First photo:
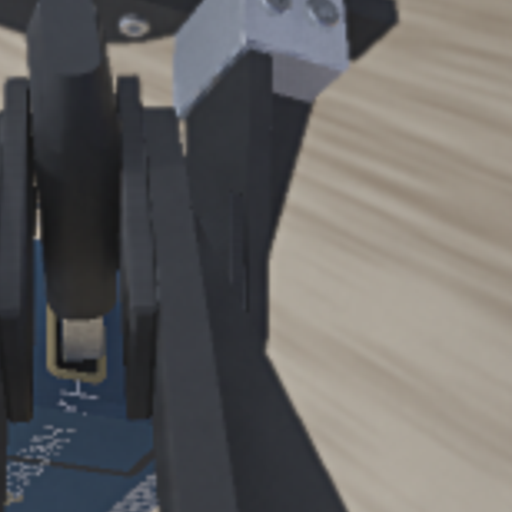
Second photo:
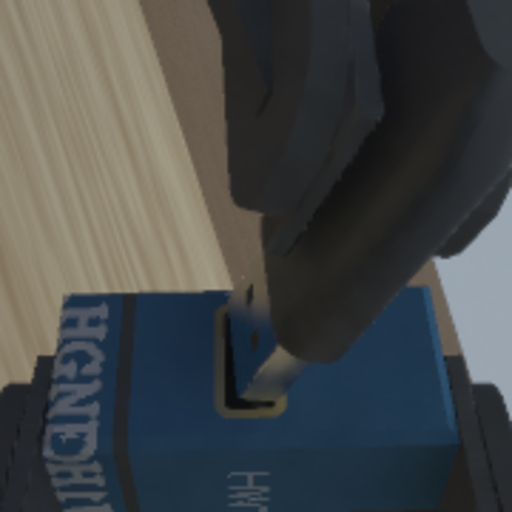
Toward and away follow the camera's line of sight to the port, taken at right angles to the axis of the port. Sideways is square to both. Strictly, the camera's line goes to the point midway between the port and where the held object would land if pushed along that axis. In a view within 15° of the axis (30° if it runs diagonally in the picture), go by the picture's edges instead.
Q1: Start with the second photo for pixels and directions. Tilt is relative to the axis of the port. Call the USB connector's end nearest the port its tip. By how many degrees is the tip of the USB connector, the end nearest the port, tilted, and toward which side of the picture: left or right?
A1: 22° to the left
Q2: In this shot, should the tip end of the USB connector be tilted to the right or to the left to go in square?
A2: It should be tilted to the right.
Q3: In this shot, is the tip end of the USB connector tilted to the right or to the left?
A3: It's tilted to the left.
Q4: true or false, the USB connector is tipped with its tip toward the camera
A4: false
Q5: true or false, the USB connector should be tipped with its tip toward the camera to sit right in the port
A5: true
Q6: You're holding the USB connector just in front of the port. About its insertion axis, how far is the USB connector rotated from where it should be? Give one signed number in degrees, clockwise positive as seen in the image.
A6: -5°
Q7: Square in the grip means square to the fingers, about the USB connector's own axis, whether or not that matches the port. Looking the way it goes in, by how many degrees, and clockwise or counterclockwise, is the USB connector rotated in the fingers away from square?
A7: It's rotated 5° counterclockwise away from square.
